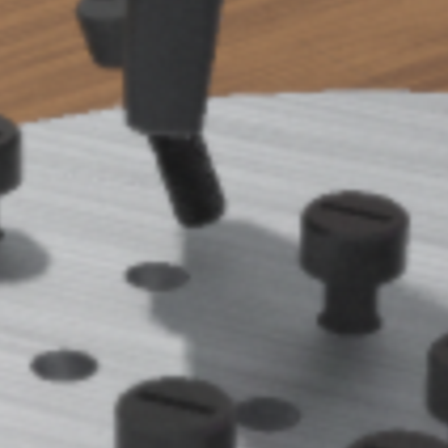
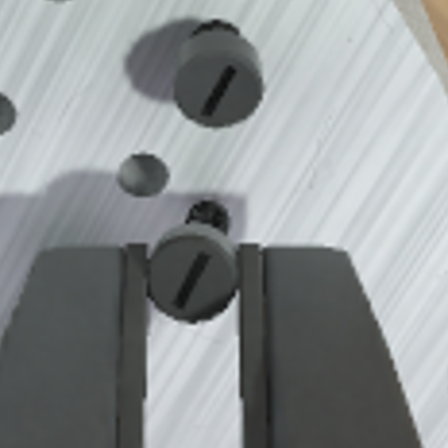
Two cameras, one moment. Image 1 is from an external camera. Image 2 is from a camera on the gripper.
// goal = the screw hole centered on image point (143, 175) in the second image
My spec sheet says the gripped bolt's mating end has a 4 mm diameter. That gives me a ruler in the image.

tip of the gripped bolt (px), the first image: [202, 214]
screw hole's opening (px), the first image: [156, 276]
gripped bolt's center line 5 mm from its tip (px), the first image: [182, 157]
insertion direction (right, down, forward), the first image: [-0.03, 0.83, 0.55]
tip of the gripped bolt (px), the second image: [208, 219]
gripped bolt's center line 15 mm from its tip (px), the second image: [194, 267]
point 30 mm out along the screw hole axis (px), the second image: [138, 382]
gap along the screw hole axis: 2 mm
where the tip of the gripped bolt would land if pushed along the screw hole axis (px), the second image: [208, 207]
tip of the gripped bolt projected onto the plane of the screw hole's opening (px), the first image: [201, 240]
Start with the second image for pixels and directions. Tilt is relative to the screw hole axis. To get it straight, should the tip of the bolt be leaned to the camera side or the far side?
Lean it 18° to the camera side.
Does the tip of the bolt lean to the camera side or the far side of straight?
It leans to the far side, by 18°.
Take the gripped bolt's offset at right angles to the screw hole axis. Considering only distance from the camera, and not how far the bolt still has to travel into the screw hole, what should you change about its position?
Move it closer to the camera
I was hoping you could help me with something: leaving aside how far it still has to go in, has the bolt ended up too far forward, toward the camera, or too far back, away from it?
back
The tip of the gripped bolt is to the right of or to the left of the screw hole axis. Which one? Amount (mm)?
right, 6 mm
